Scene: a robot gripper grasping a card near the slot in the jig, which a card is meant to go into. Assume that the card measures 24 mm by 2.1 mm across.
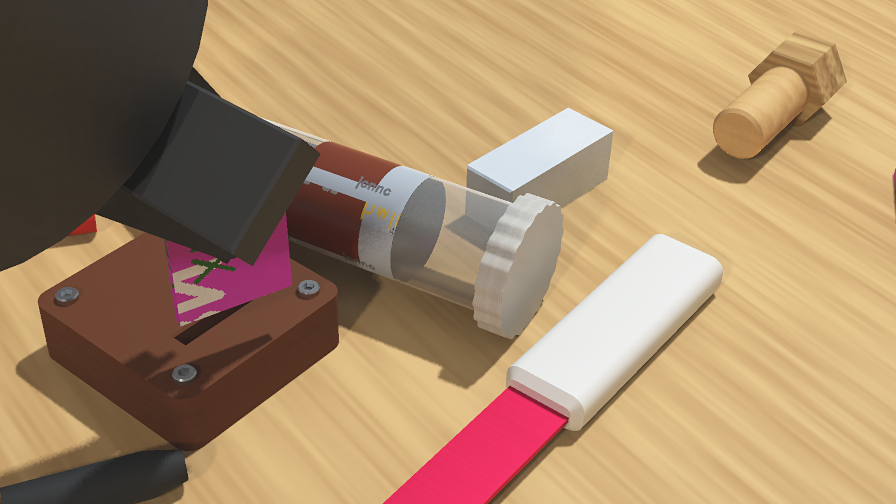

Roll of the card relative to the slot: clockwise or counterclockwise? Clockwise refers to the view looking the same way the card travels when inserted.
clockwise
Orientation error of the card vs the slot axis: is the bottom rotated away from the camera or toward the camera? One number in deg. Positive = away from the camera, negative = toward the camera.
0
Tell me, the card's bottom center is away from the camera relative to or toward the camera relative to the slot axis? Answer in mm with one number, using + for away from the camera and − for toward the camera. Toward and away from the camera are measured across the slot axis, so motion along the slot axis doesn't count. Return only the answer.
-10.9
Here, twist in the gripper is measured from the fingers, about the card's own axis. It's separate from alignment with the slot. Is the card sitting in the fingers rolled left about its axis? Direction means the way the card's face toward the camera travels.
yes
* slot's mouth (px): x=225, y=308
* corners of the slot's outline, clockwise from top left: x=173, y=335, x=263, y=276, x=274, y=283, x=185, y=343
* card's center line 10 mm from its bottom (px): x=230, y=264
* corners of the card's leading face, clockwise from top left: x=176, y=320, x=287, y=280, x=292, y=286, x=180, y=327
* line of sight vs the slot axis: 50°
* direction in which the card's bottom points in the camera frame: [-0.01, 0.78, 0.63]
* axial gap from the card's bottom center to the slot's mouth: 10.5 mm
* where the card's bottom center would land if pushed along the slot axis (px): x=239, y=342
